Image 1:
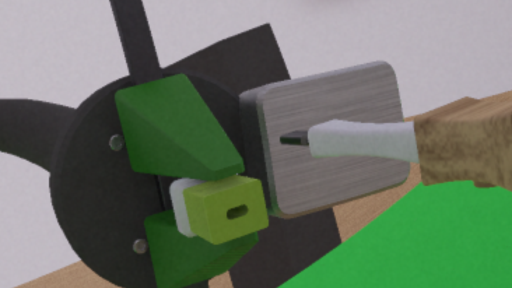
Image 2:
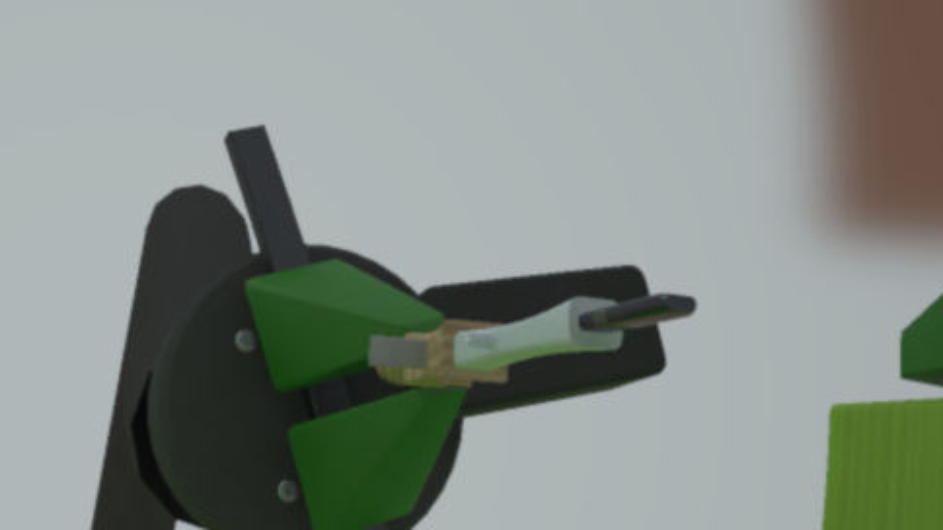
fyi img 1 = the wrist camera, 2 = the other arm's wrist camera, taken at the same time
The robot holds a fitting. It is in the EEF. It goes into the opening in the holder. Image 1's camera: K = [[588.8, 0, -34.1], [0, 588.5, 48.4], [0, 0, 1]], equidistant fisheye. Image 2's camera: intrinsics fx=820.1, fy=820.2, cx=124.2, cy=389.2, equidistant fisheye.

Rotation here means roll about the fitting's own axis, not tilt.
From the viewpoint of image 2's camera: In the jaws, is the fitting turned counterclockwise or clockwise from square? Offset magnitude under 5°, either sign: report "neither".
Clockwise
